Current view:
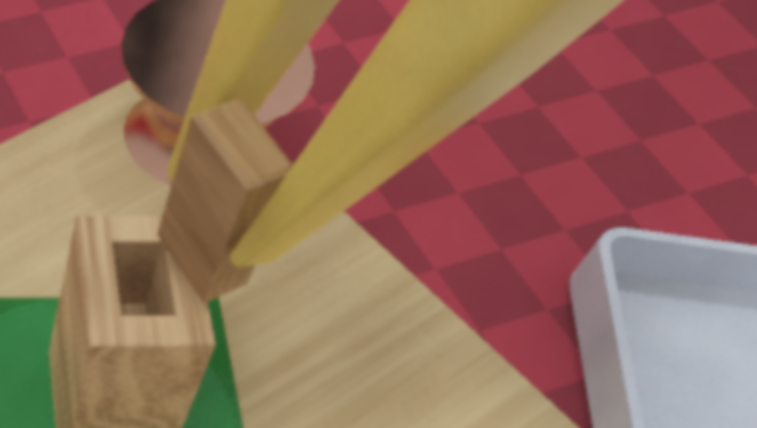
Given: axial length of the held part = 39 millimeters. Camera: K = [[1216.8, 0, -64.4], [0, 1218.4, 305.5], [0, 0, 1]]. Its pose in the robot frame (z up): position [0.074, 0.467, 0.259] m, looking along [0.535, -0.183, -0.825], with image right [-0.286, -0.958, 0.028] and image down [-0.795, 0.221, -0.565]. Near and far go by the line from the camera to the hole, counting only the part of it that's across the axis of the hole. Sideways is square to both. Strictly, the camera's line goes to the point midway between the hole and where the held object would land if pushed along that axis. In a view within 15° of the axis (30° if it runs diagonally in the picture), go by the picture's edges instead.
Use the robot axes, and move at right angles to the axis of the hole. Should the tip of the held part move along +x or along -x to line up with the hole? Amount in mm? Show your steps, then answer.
Move right ≈ -9.9 mm, along [-0.60, -0.80, 0.00]
Move farther from the camera ≈ -4.8 mm, along [0.80, -0.60, 0.00]
x: -9.9 × -0.6 + -4.8 × 0.8 = 2.1 mm
=> 2.1 mm +x

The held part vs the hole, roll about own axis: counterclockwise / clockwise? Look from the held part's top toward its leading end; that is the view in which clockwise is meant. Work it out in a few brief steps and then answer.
Across its leading end, its midline runs from (179, 231) to (222, 292)
Matched to the hole, that would run from (195, 228) to (205, 296)
So it's rolled about 24° counterclockwise
=> Counterclockwise

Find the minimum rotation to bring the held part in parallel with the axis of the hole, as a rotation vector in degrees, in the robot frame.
[2, 3, 0]

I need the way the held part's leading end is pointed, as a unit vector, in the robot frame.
[0.06, -0.04, -1.00]

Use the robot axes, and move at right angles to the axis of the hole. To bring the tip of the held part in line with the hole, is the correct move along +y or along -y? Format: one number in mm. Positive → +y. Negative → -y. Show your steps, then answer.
Move right ≈ -9.9 mm, along [-0.60, -0.80, 0.00]
Move farther from the camera ≈ -4.8 mm, along [0.80, -0.60, 0.00]
y: -9.9 × -0.8 + -4.8 × -0.6 = 10.8 mm
=> 10.8

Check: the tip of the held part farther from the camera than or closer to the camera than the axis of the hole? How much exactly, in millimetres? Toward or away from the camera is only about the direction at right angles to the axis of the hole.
4.8 mm farther

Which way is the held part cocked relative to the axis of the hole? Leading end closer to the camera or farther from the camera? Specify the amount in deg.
4 degrees farther

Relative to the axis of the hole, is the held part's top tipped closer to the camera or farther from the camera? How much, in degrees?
4 degrees closer

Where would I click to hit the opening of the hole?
(143, 277)

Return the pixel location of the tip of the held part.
(200, 261)

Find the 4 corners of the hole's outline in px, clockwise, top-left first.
(111, 240), (164, 240), (176, 315), (121, 315)

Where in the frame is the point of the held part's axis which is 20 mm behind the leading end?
(221, 204)

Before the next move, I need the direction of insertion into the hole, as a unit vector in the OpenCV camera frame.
[-0.03, 0.56, 0.82]

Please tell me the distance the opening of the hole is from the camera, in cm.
25.1 cm

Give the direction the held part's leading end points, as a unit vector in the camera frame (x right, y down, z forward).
[-0.01, 0.51, 0.86]

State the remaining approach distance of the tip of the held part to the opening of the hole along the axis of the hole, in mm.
4.3 mm

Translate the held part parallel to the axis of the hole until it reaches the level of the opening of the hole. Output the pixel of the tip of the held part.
(196, 274)

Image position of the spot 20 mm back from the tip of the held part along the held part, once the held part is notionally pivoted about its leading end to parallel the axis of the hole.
(222, 198)
